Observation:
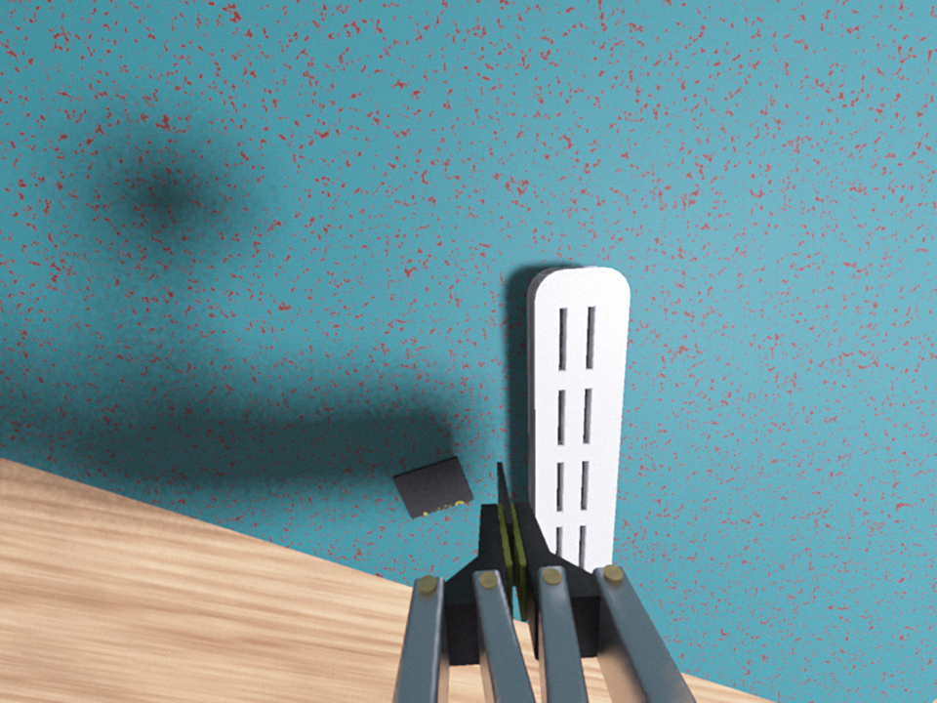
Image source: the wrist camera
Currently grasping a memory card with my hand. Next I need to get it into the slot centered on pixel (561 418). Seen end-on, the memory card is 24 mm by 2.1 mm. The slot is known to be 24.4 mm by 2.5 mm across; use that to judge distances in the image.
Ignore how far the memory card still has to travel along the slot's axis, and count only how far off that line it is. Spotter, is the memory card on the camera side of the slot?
No
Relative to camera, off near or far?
Far
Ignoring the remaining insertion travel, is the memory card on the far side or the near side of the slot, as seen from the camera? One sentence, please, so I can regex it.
It is on the far side.
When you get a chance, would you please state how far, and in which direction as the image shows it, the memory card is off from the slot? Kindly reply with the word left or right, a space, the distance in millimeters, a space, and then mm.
left 31.7 mm
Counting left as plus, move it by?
-31.7 mm
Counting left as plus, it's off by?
31.7 mm
